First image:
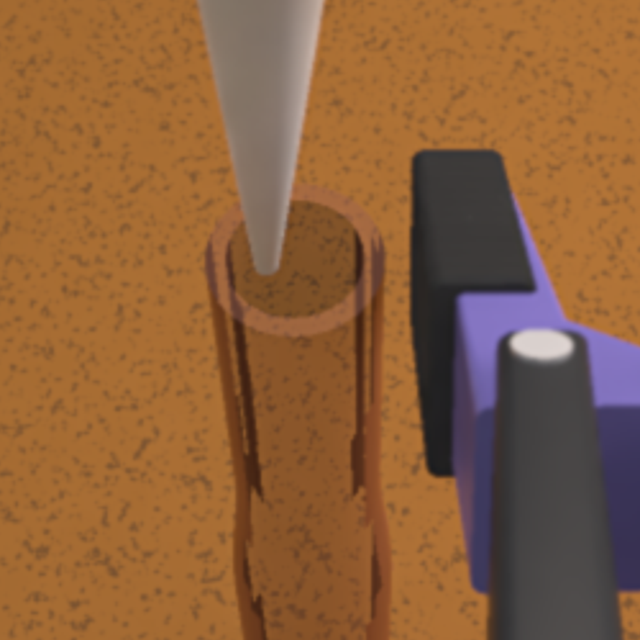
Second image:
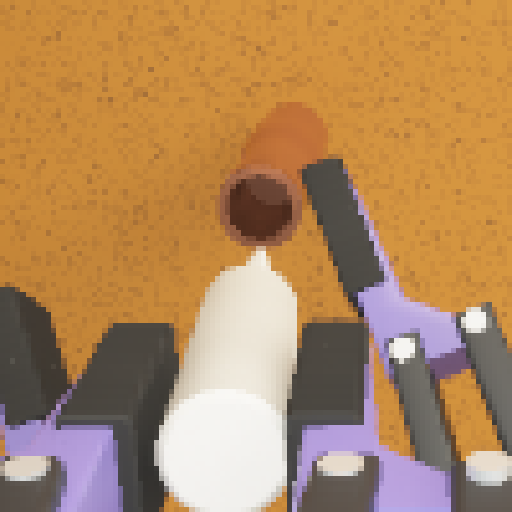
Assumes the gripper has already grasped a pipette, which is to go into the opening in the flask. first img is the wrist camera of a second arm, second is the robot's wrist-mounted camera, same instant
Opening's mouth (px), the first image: (295, 257)
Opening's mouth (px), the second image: (259, 207)
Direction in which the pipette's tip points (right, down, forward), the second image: [-0.12, -0.28, 0.95]

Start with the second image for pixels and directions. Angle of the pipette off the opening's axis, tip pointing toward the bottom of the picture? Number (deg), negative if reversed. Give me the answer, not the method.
-0.5

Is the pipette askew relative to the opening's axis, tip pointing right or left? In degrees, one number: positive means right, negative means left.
-2.3

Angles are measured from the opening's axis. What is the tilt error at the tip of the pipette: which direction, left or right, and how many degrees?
Left, 2.3°

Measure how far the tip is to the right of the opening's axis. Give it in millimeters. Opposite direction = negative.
1
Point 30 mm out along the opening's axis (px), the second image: (248, 232)
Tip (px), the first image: (266, 265)
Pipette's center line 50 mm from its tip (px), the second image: (250, 313)
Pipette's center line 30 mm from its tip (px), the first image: (262, 66)
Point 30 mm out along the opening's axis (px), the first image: (284, 69)

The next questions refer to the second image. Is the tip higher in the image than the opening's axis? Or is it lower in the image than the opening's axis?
Lower
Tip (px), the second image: (260, 253)
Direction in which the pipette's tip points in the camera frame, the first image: [-0.05, 0.54, 0.84]
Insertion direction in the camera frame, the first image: [-0.01, 0.56, 0.83]
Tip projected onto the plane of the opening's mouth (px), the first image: (271, 323)
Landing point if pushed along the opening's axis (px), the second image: (264, 244)
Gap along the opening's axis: 11 mm

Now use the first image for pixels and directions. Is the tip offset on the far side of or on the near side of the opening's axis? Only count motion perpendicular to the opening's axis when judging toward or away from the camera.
Near side

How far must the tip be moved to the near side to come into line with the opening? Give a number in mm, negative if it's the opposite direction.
-7
